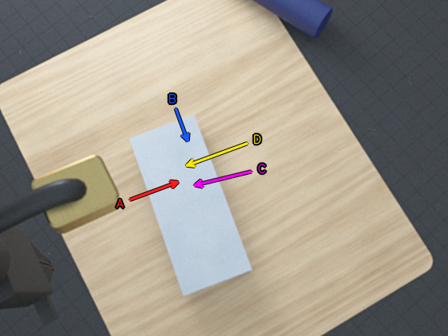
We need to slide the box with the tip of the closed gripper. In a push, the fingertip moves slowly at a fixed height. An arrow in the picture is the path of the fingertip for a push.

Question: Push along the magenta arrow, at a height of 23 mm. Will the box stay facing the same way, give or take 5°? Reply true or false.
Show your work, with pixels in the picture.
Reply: The push goes from [250, 171] to [195, 185].
In the picture, it goes mostly left.
The center of mass is at [190, 204].
The push's line passes above the center of mass.
Pushing left, above the center of mass, turns it counterclockwise.
Answer: false
